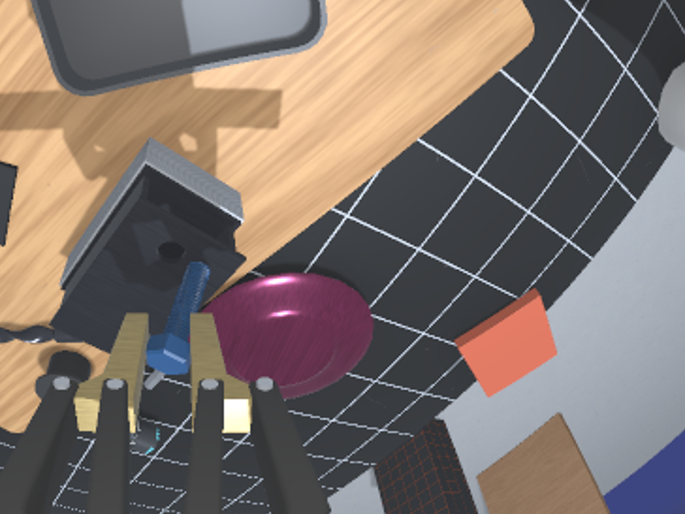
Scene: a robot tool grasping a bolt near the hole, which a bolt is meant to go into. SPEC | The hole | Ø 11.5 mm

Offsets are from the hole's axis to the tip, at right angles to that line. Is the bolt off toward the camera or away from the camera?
away from the camera

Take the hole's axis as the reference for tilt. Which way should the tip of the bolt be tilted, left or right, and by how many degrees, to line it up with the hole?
Left, 15 degrees

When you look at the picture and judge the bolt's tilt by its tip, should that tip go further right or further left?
The tip should go further left.

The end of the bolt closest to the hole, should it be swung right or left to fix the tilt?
It should be swung left.

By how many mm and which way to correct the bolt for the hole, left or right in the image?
11.8 mm left

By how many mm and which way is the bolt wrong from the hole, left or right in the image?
11.8 mm right

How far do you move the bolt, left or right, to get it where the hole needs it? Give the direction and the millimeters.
11.8 mm left

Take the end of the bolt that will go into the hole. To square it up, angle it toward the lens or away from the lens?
Away from the lens

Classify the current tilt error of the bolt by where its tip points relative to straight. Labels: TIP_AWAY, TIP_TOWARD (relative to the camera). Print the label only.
TIP_TOWARD
